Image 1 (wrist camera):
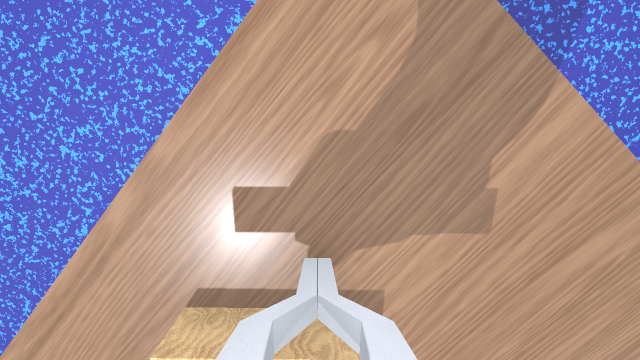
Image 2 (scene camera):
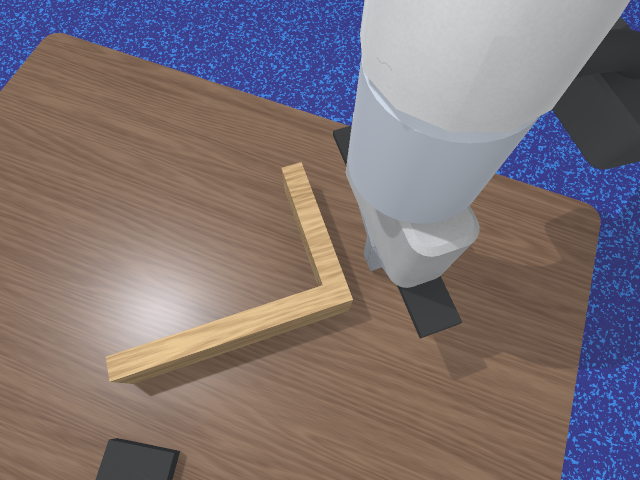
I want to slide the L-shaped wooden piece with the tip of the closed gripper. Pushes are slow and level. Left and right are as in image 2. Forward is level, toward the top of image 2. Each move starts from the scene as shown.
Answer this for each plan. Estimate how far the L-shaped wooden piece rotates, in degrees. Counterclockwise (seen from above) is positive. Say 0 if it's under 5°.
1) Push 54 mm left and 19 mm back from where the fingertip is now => 0
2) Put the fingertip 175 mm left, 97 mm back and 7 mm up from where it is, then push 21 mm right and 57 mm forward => -13
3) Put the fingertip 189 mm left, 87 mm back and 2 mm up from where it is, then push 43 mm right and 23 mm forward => 0
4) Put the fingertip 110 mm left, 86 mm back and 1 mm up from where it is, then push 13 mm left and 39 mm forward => -20
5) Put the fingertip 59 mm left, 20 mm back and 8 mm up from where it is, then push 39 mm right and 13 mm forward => 0
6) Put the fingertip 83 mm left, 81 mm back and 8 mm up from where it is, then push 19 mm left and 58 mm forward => -24
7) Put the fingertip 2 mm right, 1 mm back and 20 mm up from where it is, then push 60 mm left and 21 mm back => 0
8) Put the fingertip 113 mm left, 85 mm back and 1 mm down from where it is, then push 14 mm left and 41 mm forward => -21
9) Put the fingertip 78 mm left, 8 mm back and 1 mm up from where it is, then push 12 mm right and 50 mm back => 0
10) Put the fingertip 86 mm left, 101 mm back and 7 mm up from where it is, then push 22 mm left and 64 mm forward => -21
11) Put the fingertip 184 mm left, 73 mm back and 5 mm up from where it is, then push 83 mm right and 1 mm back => 18
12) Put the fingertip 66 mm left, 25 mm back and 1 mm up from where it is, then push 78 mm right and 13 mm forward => 0
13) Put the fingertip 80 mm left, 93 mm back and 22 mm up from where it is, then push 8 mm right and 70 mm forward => 0
